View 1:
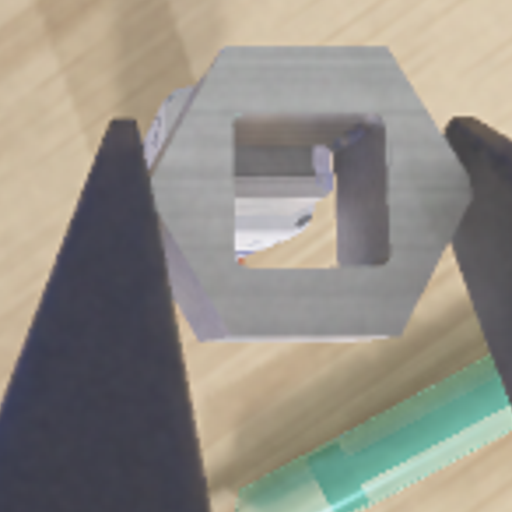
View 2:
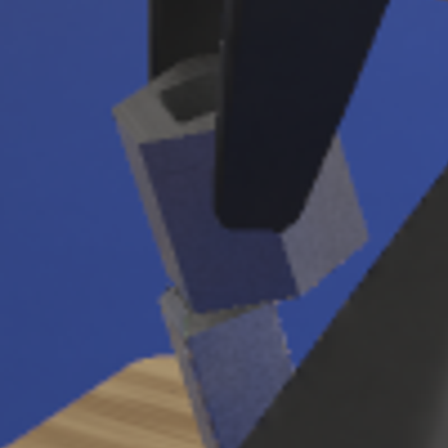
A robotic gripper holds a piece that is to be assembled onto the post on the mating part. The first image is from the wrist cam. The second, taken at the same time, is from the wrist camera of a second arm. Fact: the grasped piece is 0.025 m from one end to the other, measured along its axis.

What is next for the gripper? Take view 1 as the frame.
Move the piece 8.1 mm toward the top of the picture. Then push it straight on.

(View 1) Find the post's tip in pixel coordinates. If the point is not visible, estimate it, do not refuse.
(269, 131)

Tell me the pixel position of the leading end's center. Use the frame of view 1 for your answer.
(268, 214)

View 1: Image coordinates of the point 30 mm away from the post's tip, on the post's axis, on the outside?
(309, 95)

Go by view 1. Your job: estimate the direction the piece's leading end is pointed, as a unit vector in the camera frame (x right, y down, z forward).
[0.00, 0.21, 0.98]

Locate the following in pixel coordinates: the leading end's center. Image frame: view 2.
(267, 258)

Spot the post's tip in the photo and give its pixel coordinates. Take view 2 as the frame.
(211, 287)

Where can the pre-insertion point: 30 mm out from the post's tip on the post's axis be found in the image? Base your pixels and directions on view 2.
(151, 85)

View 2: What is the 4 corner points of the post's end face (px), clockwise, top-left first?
(163, 286), (236, 256), (261, 287), (185, 319)

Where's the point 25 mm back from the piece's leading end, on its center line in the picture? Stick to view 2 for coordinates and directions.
(214, 91)

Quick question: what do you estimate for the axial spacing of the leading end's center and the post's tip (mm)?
1.1 mm

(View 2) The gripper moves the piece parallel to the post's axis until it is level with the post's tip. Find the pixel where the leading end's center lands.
(269, 265)

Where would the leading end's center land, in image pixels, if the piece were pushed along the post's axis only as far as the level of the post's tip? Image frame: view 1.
(267, 214)
